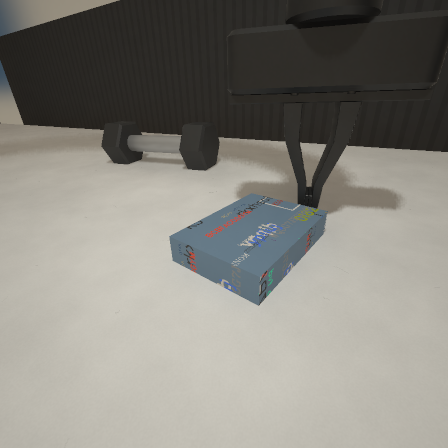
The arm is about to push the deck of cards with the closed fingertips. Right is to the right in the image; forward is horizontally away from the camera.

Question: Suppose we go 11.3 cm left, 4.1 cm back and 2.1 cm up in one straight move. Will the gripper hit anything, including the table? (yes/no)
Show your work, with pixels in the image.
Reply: Path of the gripper's tip: [306, 208] to [153, 210]
Height above the table: 0.8 cm to 2.8 cm
After 0.7 cm, a finger hits the deck of cards at [289, 202].
Answer: yes
